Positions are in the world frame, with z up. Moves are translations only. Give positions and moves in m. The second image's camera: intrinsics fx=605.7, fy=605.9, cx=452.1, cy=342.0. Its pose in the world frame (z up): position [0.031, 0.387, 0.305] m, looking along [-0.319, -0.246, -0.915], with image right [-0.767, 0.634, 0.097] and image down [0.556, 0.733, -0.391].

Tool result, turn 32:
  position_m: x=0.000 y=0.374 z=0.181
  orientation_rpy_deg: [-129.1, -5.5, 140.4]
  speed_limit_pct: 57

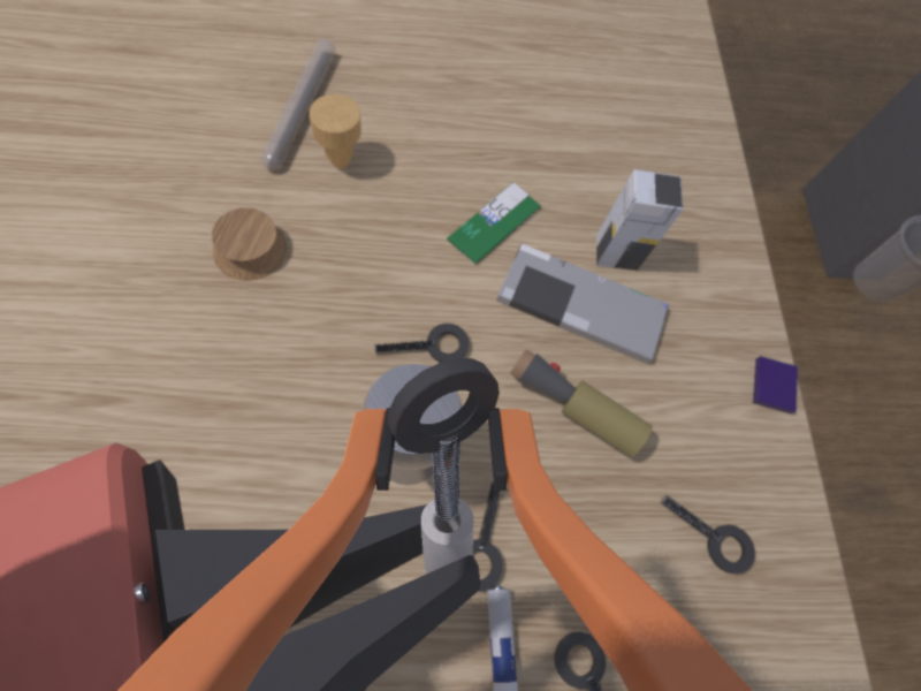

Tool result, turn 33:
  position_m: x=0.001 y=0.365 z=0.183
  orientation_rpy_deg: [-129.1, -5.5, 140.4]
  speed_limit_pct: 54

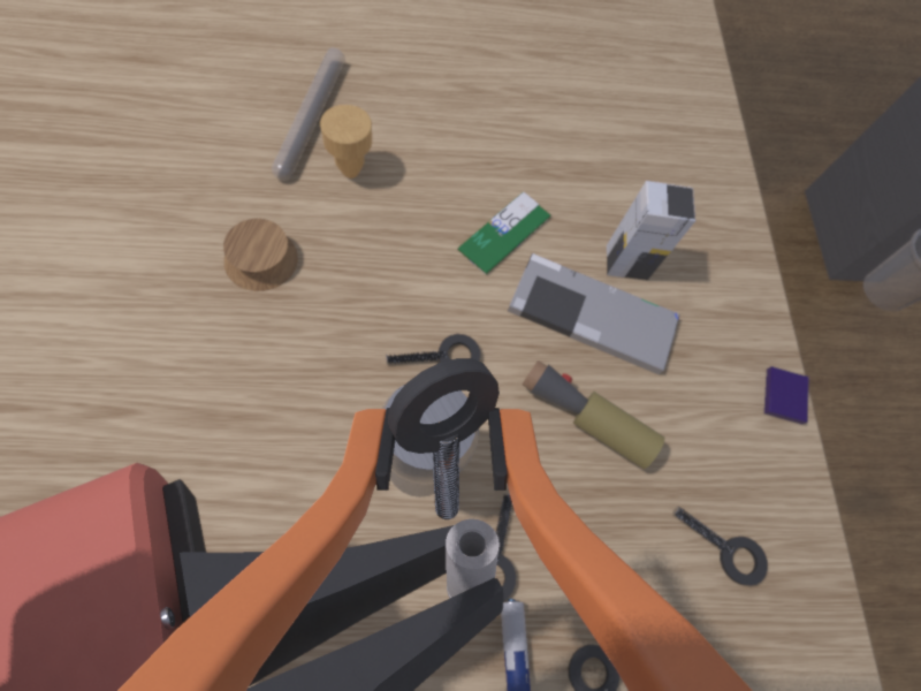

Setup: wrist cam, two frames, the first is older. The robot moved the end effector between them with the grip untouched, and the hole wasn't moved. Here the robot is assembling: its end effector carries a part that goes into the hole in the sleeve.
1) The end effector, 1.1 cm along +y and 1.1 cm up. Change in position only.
x=0.000 y=0.011 z=0.011
